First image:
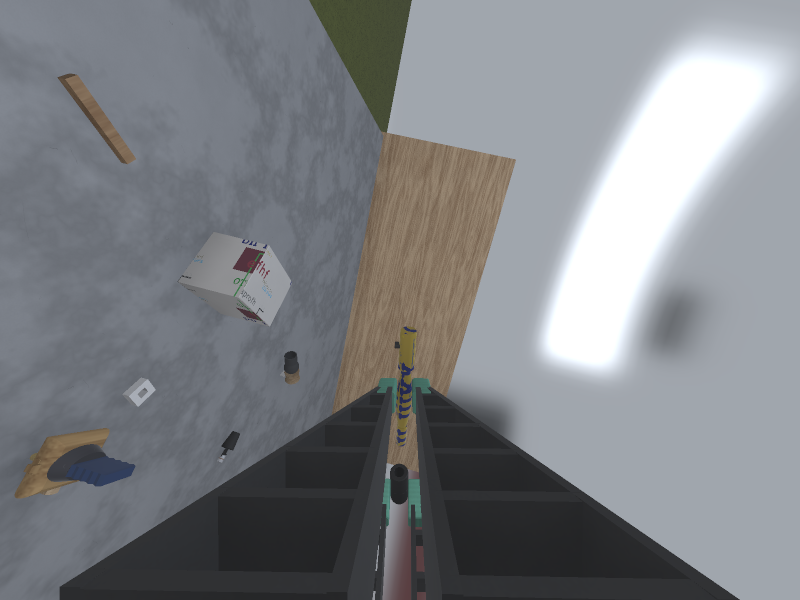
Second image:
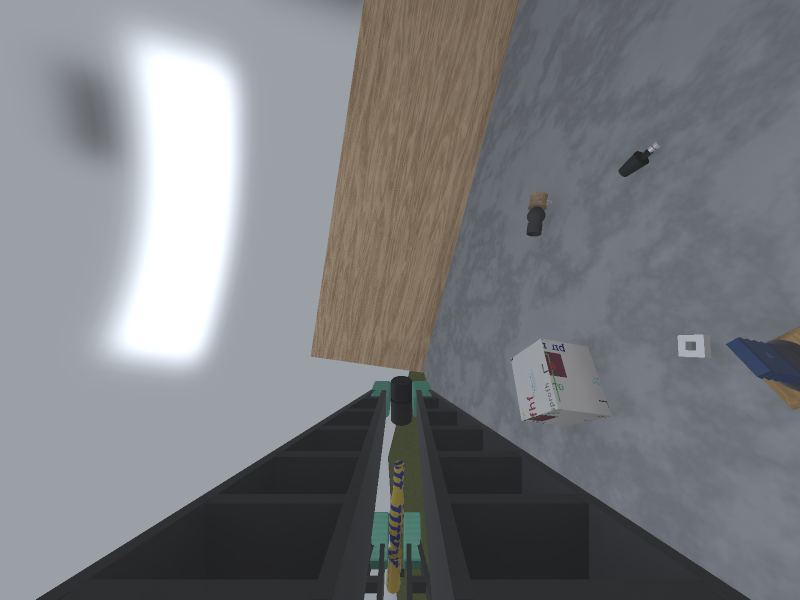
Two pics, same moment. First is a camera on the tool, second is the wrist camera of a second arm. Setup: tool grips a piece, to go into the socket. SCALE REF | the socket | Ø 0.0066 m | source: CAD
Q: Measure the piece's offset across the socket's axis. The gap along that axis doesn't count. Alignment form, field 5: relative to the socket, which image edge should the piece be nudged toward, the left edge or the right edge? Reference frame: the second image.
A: Right edge
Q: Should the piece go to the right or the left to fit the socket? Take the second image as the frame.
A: It should go to the right.
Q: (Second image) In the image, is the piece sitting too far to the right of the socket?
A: No
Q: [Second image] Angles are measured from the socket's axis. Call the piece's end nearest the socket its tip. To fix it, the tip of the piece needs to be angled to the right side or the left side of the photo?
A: It needs to be angled to the left side.
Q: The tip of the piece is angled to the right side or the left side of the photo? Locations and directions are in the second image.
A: It is angled to the right side.
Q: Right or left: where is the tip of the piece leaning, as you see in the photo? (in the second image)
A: right
